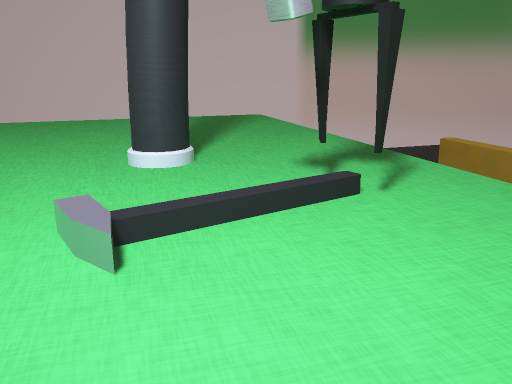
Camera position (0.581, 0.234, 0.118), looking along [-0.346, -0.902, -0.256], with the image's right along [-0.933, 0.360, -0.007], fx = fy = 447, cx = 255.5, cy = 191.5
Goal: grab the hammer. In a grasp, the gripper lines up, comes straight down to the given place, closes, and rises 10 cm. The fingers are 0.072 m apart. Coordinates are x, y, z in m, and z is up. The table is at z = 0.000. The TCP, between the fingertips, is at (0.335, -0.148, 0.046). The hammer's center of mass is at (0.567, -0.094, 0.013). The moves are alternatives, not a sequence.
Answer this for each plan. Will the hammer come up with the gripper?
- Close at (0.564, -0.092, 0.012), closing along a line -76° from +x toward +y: Yes.
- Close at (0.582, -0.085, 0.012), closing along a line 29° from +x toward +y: No.
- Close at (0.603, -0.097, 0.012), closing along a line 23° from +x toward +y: Yes.
